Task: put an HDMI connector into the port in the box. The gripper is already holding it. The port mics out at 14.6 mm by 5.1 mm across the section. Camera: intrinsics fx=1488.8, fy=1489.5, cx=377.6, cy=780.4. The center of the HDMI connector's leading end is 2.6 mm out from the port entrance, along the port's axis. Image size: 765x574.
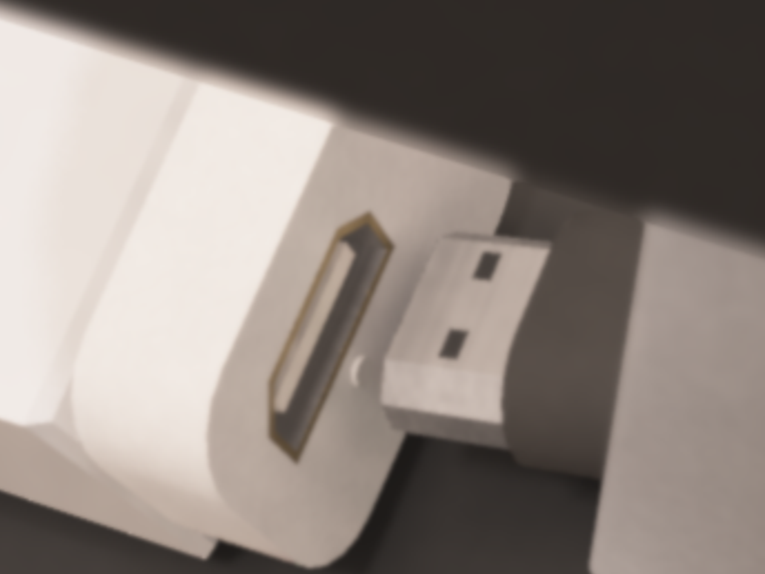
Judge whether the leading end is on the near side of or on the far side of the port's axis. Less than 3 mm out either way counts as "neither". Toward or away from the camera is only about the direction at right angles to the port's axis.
Far side
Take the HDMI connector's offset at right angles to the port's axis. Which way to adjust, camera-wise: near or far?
Near.
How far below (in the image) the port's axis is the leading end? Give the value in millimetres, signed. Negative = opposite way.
-1.9
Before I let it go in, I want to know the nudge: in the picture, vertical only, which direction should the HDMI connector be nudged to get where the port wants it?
Down
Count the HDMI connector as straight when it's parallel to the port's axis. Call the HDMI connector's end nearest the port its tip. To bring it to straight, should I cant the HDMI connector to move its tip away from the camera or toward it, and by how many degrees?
Tip away from the camera, 7°
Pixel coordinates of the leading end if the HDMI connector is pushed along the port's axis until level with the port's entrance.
(385, 312)
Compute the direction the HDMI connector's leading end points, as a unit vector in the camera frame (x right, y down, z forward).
[-0.89, -0.24, 0.38]
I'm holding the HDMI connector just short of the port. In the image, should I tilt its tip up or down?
Up
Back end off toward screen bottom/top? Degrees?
Toward screen top, 4°
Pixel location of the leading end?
(417, 320)
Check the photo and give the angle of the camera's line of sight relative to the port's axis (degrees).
56
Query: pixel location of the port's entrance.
(324, 330)
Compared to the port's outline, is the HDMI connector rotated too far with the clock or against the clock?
with
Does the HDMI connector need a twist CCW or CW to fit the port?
It needs an 11° twist CCW.
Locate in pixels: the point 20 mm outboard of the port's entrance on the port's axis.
(610, 397)
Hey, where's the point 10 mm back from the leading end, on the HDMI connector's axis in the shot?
(561, 339)
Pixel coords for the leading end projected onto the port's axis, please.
(358, 338)
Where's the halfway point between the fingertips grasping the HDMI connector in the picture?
(735, 401)
